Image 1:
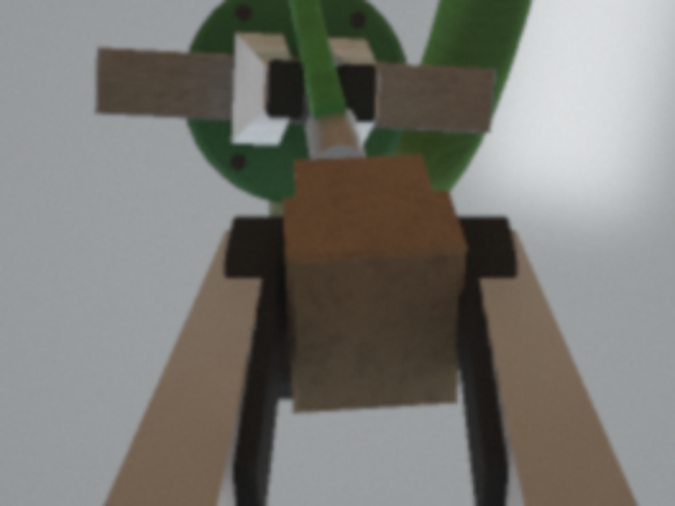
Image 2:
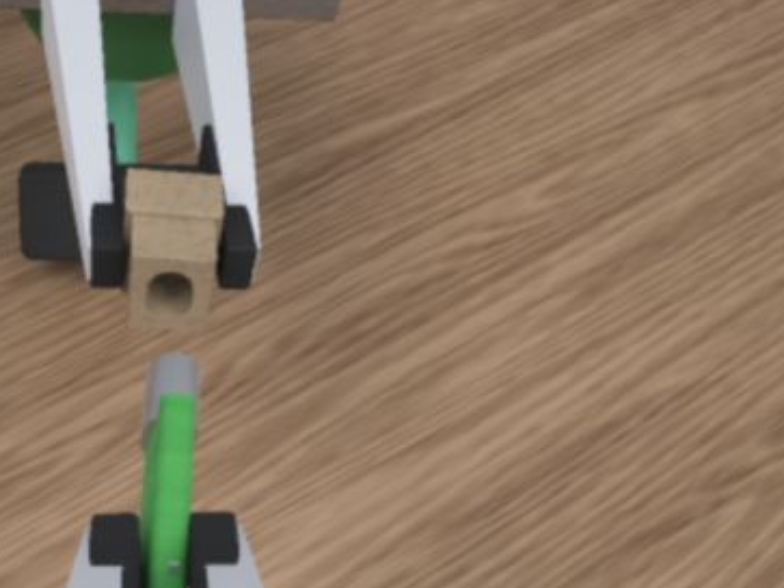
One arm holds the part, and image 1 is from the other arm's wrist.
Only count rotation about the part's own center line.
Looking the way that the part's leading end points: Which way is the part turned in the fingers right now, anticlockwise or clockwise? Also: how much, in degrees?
12° clockwise
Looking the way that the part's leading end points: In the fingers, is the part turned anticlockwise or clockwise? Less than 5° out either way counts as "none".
Clockwise
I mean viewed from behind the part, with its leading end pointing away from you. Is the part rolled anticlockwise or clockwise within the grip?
Clockwise
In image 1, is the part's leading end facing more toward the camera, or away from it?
Toward
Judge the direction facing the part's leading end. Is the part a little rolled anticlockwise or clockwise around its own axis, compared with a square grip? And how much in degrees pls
12° anticlockwise
